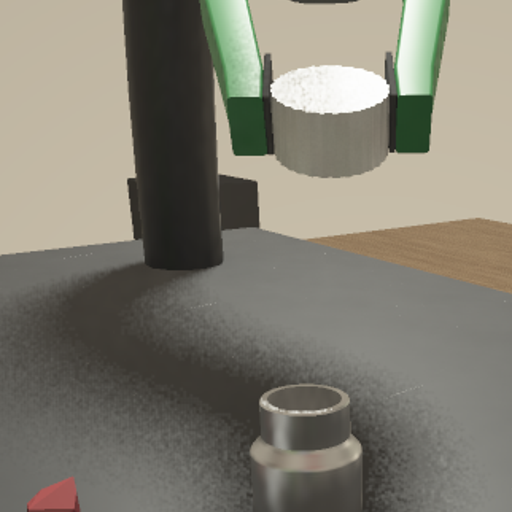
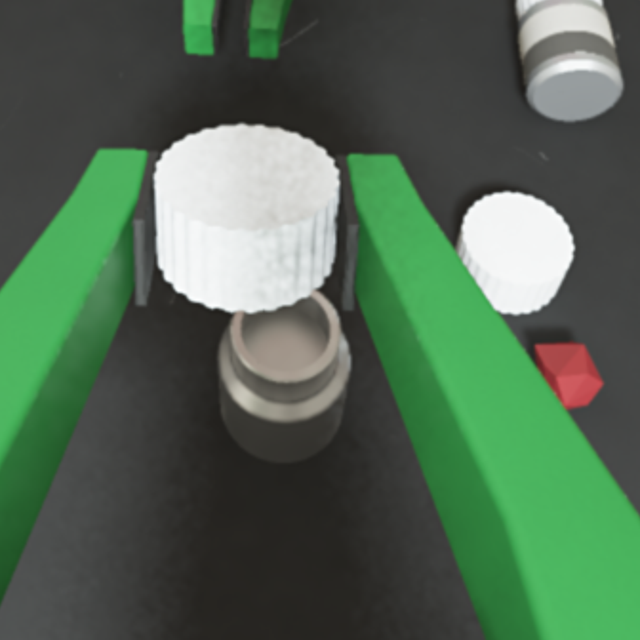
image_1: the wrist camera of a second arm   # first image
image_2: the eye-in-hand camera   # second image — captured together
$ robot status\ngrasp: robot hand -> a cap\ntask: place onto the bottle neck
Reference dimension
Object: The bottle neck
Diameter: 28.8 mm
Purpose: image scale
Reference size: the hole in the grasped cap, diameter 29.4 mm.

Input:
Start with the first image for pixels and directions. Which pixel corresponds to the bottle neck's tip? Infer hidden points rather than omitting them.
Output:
(304,398)
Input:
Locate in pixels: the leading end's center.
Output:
(331,151)
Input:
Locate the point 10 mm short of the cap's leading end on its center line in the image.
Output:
(330,116)
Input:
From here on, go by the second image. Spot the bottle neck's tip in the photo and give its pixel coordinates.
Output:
(285,328)
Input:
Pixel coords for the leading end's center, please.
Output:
(245,250)
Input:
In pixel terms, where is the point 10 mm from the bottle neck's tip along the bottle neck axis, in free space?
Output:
(286,310)
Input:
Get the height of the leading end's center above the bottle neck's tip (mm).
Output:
69.8
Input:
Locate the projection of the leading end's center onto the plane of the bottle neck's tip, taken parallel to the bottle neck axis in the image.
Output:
(247,398)
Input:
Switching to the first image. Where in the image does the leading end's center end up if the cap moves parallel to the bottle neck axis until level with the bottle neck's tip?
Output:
(334,379)
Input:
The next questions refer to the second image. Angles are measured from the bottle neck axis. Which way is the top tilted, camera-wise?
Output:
Away from the camera.
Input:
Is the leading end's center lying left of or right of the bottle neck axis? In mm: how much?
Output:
9.3 mm left
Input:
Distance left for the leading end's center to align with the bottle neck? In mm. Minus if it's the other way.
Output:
-9.3
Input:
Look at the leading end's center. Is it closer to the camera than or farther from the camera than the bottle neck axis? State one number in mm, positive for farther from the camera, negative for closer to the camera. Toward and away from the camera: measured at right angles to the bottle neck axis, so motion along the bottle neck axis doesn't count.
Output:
-19.0
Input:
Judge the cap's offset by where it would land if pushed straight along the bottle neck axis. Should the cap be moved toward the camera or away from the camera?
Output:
away from the camera
